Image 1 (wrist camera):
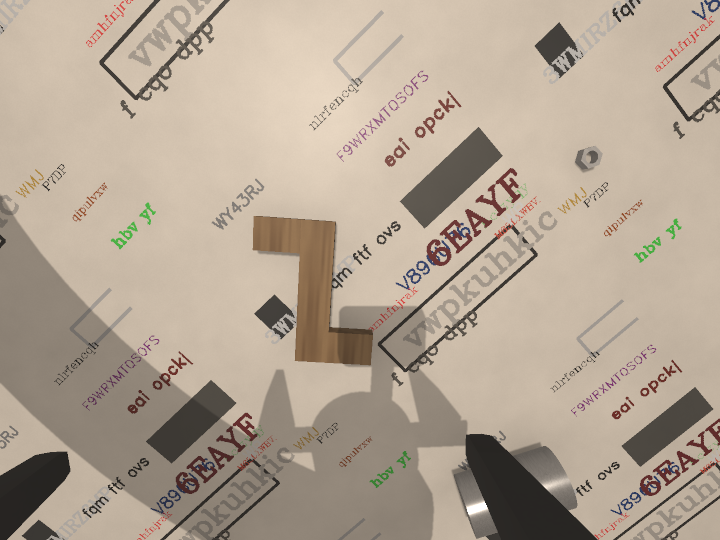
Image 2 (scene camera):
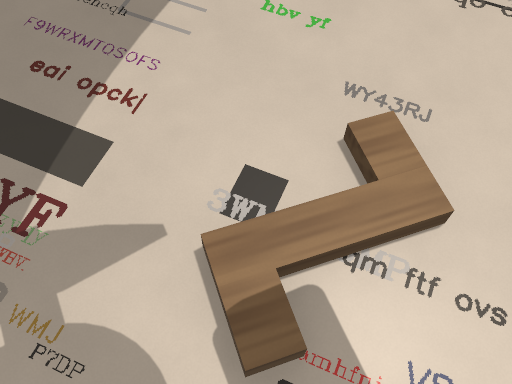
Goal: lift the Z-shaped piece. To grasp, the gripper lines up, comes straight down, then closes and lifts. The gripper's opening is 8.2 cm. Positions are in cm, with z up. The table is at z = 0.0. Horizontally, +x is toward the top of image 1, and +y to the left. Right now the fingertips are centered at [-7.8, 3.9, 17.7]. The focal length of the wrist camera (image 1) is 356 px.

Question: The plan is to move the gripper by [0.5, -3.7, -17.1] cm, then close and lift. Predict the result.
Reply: A finger hits the Z-shaped piece on the way in.

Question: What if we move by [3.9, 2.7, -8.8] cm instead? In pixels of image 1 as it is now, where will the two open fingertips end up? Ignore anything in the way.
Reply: [152, 238] and [343, 232]

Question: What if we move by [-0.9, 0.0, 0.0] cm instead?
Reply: [74, 500] and [463, 482]

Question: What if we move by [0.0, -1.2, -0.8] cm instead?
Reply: [150, 435] and [505, 421]

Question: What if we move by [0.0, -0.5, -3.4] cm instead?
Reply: [173, 382] and [444, 371]

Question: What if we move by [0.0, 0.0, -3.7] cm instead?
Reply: [162, 376] and [427, 366]

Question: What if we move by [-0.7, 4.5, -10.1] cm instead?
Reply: [139, 332] and [308, 326]
